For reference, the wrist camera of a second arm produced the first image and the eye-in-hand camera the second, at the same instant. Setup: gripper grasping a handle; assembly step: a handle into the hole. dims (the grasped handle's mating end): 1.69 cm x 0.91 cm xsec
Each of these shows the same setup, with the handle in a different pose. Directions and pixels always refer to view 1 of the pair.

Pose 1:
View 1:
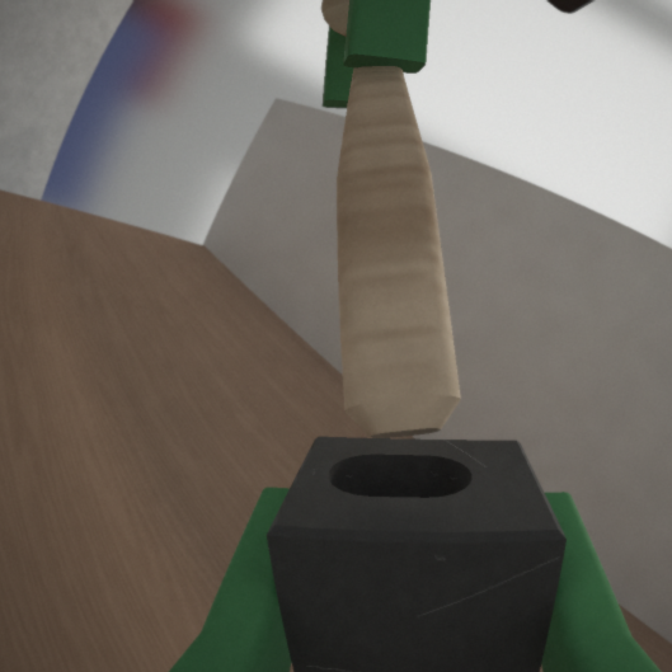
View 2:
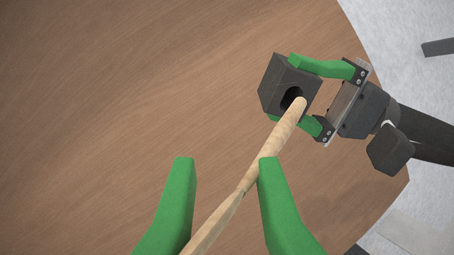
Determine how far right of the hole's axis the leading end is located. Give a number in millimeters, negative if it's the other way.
+0.8
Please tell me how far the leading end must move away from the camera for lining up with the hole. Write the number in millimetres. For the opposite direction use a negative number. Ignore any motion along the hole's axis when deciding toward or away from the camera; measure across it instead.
+3.1
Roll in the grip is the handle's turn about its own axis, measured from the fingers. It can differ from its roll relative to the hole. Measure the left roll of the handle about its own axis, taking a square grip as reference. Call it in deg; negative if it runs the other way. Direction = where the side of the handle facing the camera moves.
+21
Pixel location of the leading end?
(405, 433)
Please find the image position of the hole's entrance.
(399, 474)
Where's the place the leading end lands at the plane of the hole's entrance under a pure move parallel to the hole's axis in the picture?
(405, 483)

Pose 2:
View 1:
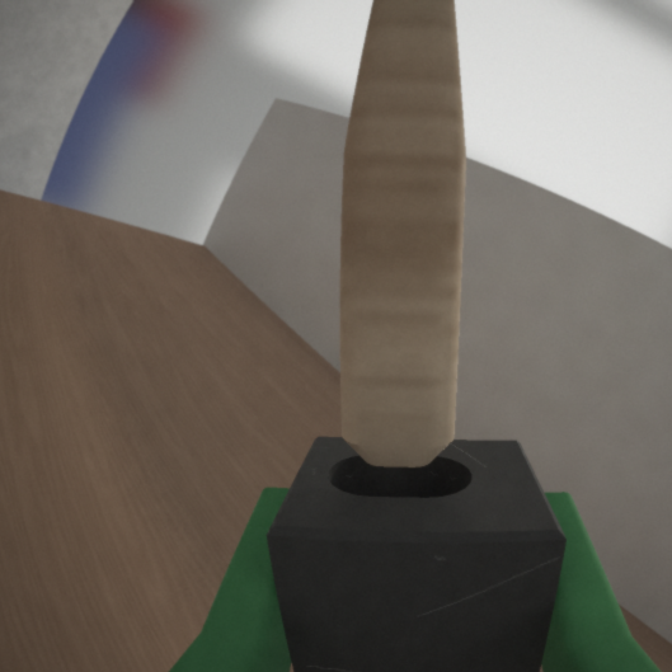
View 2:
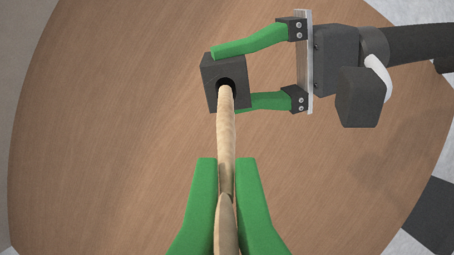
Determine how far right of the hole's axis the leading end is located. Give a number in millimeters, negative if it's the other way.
-0.3
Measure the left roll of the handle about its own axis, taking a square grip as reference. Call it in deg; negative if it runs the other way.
-9
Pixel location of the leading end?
(397, 459)
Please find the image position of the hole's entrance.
(399, 474)
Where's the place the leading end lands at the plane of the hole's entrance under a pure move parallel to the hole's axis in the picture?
(397, 474)

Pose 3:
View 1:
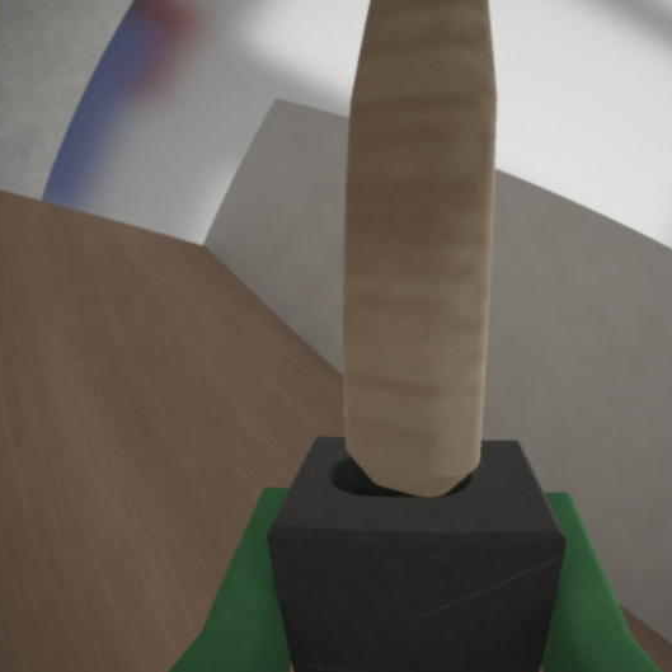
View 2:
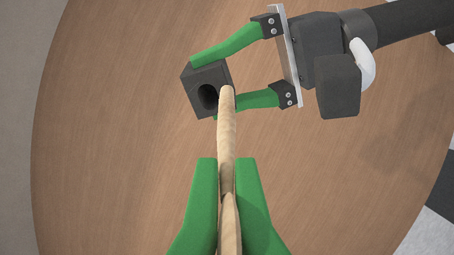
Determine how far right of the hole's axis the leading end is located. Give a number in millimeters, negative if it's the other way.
+1.5
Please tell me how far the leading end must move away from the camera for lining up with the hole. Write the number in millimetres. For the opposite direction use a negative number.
+14.3
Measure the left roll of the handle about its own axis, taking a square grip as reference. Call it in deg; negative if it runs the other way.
+9
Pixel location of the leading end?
(410, 481)
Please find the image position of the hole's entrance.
(399, 474)
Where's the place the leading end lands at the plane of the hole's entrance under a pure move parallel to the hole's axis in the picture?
(410, 523)

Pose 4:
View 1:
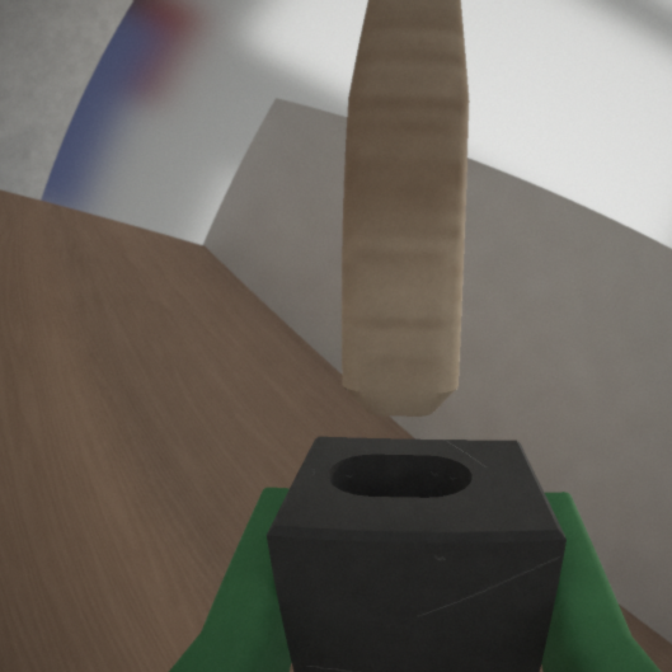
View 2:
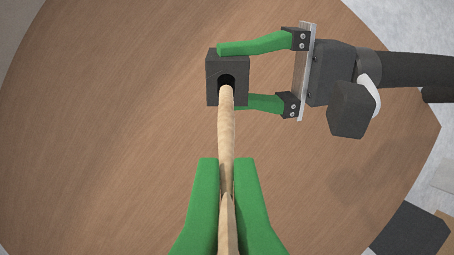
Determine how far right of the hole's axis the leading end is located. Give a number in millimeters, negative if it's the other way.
0.0
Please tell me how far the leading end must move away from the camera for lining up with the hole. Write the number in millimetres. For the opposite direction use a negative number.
0.0
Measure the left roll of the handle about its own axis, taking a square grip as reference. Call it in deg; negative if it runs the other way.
0
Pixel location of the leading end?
(399, 409)
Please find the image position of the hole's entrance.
(399, 474)
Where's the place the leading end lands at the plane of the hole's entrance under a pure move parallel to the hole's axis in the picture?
(399, 474)

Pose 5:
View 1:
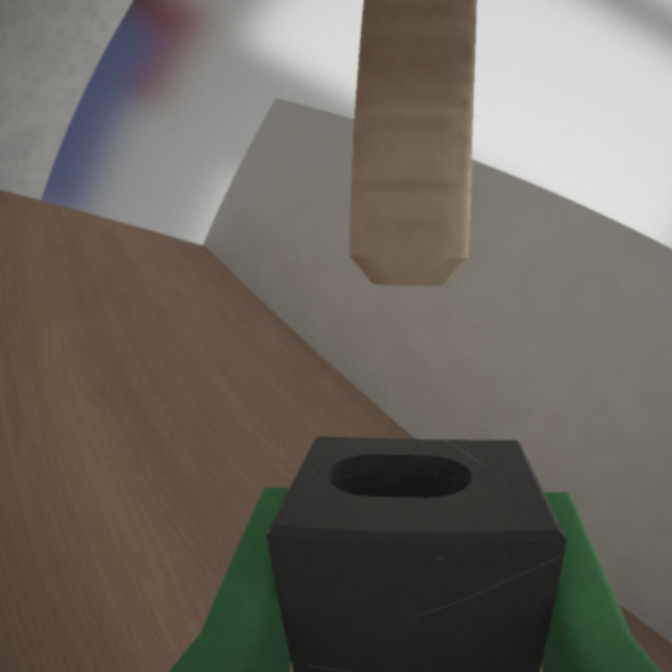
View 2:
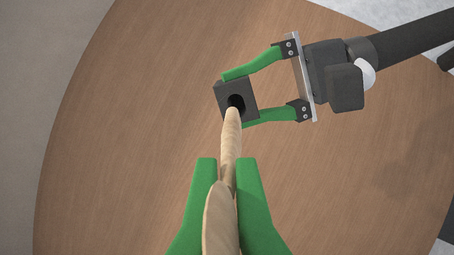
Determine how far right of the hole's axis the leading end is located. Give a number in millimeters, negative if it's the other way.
+0.8
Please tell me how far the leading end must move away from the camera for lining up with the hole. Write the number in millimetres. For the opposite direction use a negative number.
-1.6
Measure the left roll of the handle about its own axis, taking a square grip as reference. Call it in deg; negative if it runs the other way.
-14
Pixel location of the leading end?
(407, 284)
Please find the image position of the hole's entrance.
(399, 474)
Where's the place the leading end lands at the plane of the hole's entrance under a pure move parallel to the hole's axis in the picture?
(404, 469)
